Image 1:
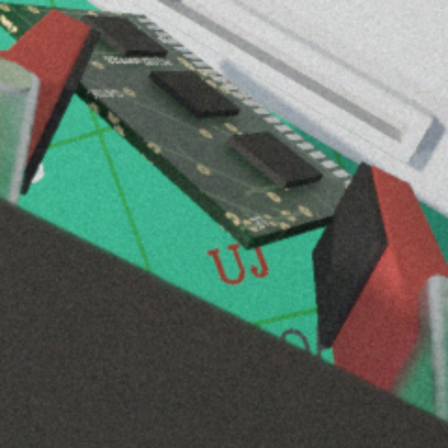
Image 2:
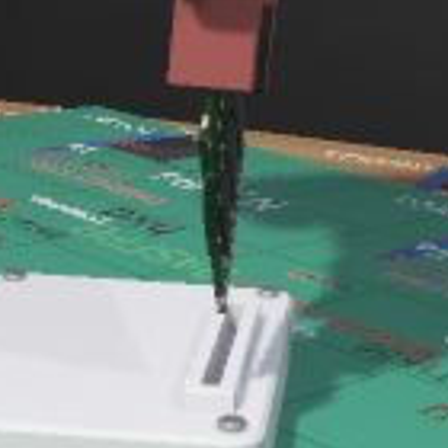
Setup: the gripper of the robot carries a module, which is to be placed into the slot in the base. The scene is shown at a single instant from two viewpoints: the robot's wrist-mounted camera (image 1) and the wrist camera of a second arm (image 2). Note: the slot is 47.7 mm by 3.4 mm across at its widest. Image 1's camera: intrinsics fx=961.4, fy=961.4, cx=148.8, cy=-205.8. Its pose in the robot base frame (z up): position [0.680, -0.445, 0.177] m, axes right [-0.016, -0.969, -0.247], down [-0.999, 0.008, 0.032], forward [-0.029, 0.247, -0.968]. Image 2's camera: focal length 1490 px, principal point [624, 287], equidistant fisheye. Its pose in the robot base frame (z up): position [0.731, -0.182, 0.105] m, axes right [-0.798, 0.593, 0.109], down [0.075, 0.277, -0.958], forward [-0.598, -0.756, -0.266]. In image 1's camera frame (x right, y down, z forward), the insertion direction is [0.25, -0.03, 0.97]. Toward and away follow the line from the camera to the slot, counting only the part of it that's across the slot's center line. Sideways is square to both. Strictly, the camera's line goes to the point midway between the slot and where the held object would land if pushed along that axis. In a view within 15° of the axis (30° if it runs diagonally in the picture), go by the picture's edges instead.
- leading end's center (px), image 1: [250, 103]
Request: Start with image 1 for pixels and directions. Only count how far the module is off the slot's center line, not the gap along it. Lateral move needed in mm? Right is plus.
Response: 1.0 mm
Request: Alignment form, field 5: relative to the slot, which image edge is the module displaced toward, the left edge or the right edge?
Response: Left edge
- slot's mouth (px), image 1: [275, 58]
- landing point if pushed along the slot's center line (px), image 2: [227, 342]
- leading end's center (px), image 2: [231, 227]
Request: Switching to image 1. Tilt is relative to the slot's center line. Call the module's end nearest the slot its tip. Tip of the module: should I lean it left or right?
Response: Left.
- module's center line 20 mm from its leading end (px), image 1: [176, 106]
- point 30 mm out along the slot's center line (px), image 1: [249, 123]
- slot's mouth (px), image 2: [224, 340]
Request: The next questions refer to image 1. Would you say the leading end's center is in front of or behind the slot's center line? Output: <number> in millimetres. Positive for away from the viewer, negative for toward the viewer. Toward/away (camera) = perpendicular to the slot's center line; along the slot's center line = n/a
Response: 0.5
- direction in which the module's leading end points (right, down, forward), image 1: [0.56, 0.23, 0.79]
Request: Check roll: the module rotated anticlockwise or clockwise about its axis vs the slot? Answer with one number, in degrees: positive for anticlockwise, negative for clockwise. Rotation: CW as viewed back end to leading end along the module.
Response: 1.4
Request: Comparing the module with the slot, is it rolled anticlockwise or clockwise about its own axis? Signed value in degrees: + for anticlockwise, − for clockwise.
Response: 1.4
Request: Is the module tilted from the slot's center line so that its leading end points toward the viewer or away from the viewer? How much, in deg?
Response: 7.0 deg away
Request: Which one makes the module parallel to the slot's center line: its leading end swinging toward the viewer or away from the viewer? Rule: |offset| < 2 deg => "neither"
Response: toward
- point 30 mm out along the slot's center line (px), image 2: [231, 181]
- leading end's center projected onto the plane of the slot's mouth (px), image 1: [268, 58]
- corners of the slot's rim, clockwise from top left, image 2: [229, 302], [246, 303], [219, 385], [199, 384]
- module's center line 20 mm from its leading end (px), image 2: [223, 137]
